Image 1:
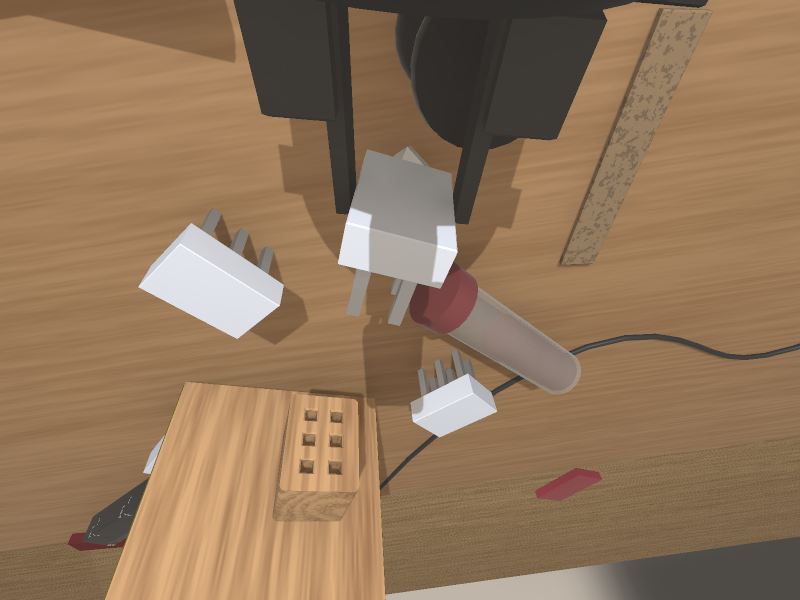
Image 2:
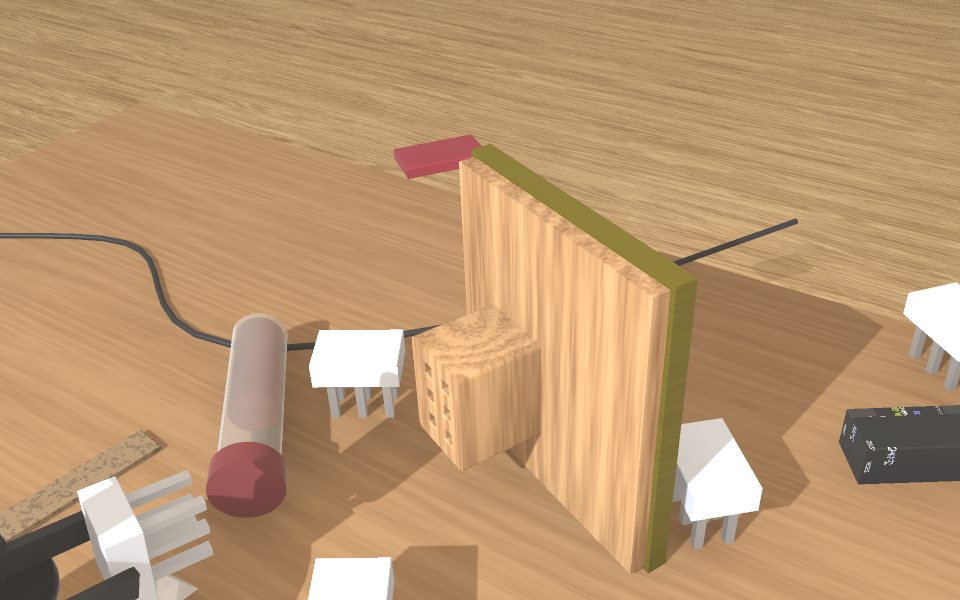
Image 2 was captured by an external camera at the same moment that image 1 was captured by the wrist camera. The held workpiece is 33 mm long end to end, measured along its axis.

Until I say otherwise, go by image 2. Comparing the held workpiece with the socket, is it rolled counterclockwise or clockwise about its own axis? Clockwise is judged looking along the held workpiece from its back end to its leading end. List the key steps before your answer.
Across its leading end, its midline runs from (191, 496) to (209, 529)
Matched to the socket, that would run from (191, 498) to (209, 527)
So it's rolled about 8° clockwise
Final answer: Clockwise
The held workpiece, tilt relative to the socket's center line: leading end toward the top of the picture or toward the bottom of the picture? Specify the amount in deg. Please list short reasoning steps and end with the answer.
Leading end at (200, 512)
30 mm back along its center line: (109, 551)
If it were straight, that would be at (109, 553)
The difference has a component of 1.1 px toward the top of the picture
At about 3.17 px/mm, that's 1.1 / 3.17 = 0.3 mm
Its back end leans asin(0.3 / 30) = 1° that way, so its leading end points toward the bottom of the picture
Final answer: Down, 1°
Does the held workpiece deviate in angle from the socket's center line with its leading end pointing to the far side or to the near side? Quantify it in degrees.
Far side, 4°
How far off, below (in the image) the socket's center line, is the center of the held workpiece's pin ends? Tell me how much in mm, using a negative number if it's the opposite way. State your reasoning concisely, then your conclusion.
Leading end at (200, 512), socket at (437, 404)
Gap along the axis ≈ 90.3 mm
Pushed straight in, it lands at (435, 408)
Its miss has a component of 3.5 px toward the bottom of the picture
Scale that way ≈ 2.72 px/mm
Offset = 3.5 / 2.72 = 1.3 mm
Final answer: +1.3
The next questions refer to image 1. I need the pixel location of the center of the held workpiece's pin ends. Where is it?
(378, 287)
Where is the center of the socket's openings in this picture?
(323, 439)
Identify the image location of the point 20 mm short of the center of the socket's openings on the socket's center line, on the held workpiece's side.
(331, 416)
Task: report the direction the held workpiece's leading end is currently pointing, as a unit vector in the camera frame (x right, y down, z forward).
[-0.26, 0.68, 0.69]
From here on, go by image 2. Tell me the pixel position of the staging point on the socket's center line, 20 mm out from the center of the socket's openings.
(389, 425)
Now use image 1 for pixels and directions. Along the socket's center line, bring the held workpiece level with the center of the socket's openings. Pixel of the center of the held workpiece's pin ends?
(327, 432)
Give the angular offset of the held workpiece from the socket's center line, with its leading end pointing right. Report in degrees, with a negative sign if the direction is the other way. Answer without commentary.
+1
